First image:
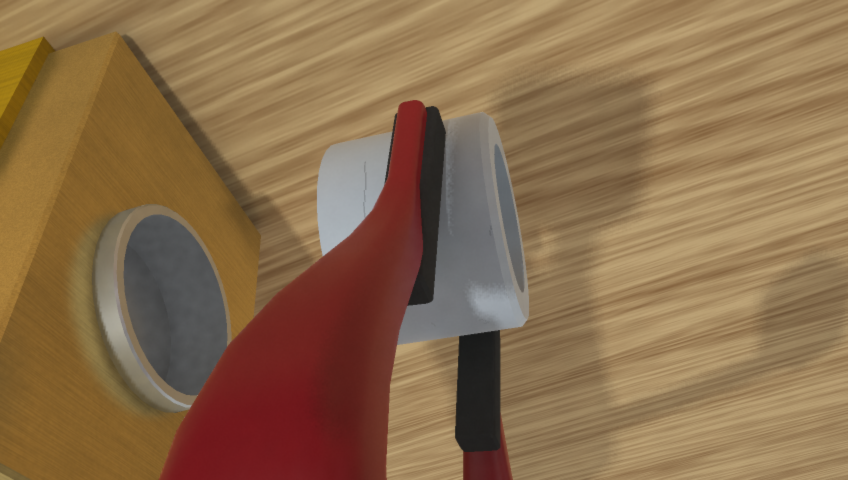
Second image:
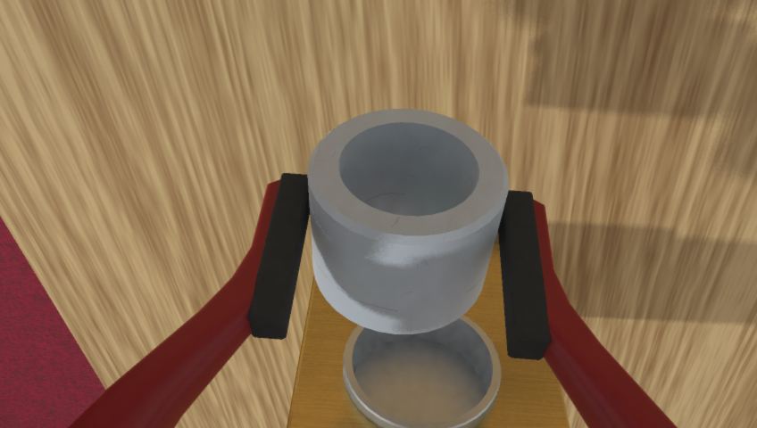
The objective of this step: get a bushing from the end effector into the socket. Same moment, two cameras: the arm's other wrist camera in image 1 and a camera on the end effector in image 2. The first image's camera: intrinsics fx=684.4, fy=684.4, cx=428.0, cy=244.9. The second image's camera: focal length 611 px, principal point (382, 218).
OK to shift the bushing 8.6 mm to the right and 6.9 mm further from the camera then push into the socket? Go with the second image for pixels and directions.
No. Tilt the bushing's back end 6° further from the camera, pivoting on its leading end. Then make that move, and guide it straight in.
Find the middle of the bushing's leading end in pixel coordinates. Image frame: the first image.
(358, 245)
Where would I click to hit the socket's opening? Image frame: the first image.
(181, 303)
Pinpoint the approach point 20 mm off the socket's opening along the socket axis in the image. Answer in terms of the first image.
(269, 280)
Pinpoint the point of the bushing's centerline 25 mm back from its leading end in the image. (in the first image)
(490, 221)
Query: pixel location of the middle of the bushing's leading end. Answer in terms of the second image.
(399, 261)
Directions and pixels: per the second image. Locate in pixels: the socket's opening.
(422, 359)
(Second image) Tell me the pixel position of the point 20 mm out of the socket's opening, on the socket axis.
(429, 311)
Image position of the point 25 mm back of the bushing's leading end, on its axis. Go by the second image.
(407, 179)
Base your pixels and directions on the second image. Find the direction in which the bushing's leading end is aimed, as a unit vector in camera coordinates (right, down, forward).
[-0.04, 0.69, 0.72]
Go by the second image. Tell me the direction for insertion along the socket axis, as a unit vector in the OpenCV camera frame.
[-0.05, 0.77, 0.64]
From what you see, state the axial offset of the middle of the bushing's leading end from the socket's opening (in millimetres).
42.9 mm
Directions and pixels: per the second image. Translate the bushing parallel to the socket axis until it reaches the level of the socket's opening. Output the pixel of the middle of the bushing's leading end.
(388, 375)
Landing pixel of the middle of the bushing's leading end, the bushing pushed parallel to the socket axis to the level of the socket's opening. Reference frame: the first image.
(152, 301)
